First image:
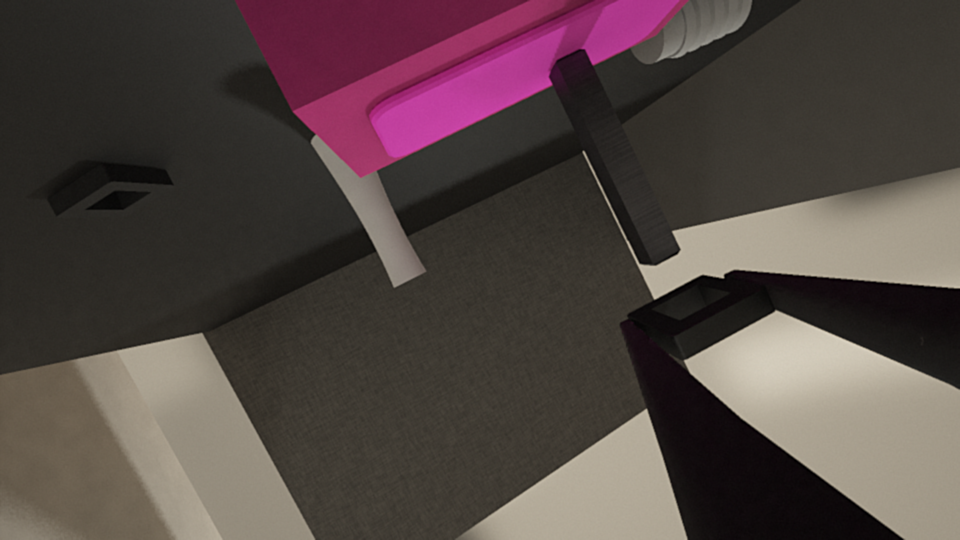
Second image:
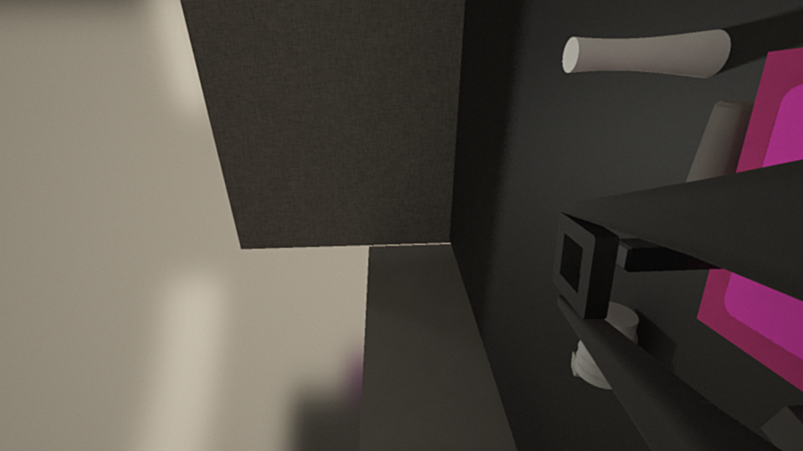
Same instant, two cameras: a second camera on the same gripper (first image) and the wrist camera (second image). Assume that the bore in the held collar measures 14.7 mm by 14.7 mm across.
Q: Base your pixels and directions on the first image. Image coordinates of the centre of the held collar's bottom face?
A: (688, 301)
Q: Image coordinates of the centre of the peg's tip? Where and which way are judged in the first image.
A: (660, 260)
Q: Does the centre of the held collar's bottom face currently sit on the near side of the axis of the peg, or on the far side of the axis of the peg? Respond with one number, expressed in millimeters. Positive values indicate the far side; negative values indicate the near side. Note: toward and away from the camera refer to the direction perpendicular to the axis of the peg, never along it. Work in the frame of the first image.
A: -5
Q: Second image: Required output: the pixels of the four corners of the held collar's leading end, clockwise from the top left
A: (580, 211), (620, 236), (607, 320), (571, 281)
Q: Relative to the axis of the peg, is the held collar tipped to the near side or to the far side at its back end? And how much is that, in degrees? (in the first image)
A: 4 deg to the far side
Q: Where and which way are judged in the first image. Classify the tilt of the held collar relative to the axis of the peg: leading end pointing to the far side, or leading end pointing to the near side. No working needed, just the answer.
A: near side
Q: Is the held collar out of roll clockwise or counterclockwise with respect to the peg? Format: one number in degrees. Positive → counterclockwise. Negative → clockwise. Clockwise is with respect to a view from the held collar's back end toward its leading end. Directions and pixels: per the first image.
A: 1
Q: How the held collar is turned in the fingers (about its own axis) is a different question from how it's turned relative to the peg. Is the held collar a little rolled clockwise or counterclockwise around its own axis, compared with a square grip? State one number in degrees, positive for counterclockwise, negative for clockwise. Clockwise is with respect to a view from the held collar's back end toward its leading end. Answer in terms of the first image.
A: -8
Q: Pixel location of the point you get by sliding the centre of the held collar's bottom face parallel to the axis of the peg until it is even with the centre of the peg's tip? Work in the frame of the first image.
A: (669, 260)
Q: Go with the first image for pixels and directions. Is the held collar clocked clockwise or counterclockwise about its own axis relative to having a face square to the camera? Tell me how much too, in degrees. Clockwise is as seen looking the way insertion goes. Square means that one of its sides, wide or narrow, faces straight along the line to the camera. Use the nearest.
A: 25 deg clockwise
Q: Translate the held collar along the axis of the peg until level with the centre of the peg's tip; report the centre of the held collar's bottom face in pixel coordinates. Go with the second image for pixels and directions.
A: (629, 260)
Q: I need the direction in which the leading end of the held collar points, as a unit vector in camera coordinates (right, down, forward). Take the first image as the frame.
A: [-0.45, -0.88, -0.13]
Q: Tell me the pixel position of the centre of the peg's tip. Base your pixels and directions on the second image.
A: (619, 255)
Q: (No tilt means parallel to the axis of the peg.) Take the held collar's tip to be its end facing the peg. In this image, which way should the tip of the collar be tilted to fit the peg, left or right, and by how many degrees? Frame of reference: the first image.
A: Left, 2 degrees
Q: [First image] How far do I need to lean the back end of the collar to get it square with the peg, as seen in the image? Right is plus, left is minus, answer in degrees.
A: 2°
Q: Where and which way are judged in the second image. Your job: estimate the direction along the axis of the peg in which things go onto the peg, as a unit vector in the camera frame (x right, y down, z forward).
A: [1.00, -0.03, 0.05]
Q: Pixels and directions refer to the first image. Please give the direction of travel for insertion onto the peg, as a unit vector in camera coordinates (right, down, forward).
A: [-0.45, -0.89, -0.05]
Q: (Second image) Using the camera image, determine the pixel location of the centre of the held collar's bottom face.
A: (592, 261)
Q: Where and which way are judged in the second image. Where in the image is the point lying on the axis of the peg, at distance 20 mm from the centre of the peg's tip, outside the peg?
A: (560, 257)
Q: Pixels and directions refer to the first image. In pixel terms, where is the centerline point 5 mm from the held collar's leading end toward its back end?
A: (696, 317)
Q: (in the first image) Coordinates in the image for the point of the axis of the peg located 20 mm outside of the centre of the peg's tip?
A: (691, 324)
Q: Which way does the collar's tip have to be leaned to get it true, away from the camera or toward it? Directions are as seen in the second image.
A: Away
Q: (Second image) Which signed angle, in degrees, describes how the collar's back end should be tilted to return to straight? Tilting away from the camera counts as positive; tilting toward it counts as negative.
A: -4°
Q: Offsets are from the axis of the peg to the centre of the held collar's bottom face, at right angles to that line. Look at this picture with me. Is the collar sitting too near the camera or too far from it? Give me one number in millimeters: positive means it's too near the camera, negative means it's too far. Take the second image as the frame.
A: +5 mm
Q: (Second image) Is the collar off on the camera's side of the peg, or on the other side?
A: the camera's side
